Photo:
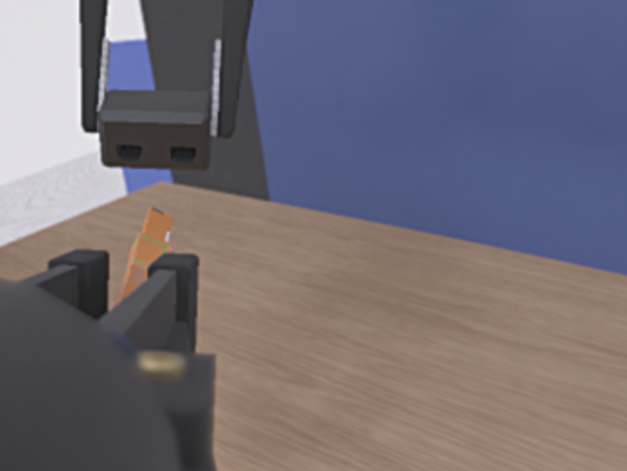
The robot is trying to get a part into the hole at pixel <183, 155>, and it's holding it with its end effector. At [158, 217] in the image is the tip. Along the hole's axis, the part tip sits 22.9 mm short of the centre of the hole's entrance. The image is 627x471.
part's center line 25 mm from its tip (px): [144, 276]
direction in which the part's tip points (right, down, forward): [0.06, -0.64, 0.77]
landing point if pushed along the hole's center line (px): [168, 172]
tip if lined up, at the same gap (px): [174, 199]

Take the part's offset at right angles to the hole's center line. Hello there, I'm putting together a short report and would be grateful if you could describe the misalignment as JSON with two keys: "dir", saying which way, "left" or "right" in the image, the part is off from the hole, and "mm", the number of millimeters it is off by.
{"dir": "left", "mm": 3}

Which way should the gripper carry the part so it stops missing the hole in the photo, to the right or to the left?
It should carry it to the right.

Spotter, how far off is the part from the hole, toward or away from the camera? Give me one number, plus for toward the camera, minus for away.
-7 mm

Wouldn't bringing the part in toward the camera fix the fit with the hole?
Yes

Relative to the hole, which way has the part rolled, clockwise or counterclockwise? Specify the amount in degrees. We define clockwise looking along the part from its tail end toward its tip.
clockwise, 28 deg

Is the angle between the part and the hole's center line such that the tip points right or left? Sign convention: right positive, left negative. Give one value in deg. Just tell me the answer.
2
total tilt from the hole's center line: 2 deg
